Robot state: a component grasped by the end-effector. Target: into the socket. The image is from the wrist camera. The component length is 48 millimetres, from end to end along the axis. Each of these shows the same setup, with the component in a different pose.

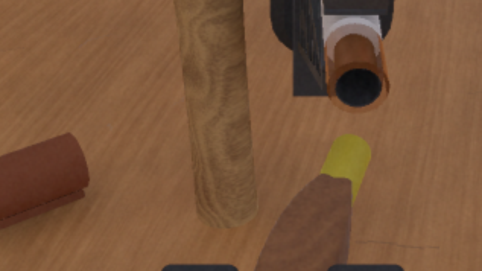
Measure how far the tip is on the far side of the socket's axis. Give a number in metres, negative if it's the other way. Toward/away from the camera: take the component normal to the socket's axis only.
0.0110
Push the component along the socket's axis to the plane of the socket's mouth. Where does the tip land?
(351, 145)
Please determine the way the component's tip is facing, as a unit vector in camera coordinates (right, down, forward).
[0.30, -0.49, 0.82]

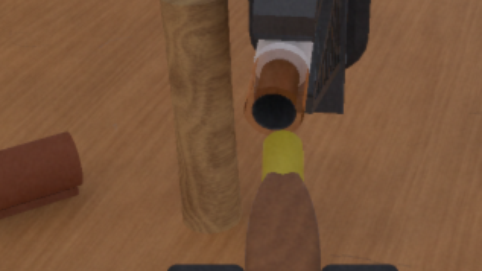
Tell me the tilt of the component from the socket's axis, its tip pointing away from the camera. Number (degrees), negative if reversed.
1
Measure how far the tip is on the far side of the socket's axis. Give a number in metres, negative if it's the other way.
0.0046
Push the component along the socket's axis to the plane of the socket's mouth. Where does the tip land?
(284, 137)
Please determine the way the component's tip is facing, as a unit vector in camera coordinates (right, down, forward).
[0.00, -0.50, 0.87]

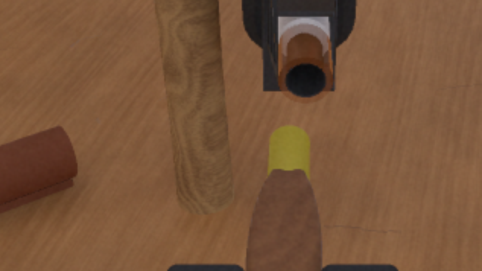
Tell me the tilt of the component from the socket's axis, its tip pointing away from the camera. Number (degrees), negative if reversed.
-2
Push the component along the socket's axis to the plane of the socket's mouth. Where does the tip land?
(289, 80)
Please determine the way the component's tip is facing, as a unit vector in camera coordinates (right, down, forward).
[0.03, -0.52, 0.85]

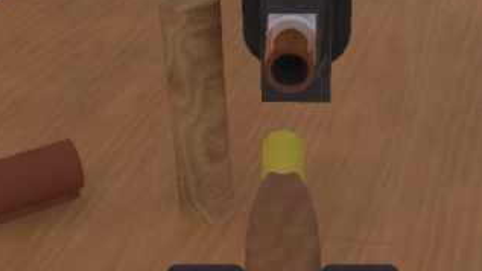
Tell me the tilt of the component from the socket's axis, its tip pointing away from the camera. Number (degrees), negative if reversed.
-3
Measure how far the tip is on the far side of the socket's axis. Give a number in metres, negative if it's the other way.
-0.0020
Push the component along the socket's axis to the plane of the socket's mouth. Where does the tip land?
(287, 61)
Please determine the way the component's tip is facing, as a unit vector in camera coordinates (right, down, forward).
[0.00, -0.50, 0.87]

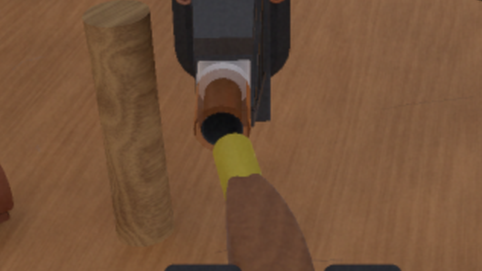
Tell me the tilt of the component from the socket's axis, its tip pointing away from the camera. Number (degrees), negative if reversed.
1
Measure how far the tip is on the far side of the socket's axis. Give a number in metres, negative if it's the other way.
-0.0034
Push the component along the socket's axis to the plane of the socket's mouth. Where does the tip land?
(232, 113)
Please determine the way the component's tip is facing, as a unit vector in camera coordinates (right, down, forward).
[-0.22, -0.49, 0.84]

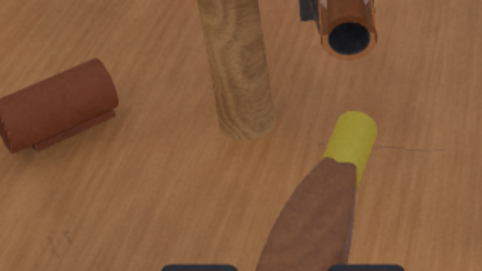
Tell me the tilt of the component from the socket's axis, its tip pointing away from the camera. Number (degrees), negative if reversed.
0
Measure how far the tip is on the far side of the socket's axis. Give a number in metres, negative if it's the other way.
0.0017
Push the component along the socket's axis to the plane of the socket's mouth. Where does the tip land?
(350, 46)
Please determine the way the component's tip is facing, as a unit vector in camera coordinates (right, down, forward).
[0.32, -0.60, 0.73]

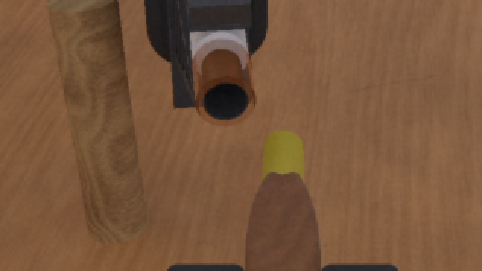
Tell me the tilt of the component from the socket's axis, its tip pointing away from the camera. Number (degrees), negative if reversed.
1
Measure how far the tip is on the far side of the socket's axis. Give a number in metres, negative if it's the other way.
0.0079
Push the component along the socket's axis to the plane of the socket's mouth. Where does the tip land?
(280, 133)
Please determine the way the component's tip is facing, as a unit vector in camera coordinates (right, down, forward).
[0.00, -0.50, 0.87]
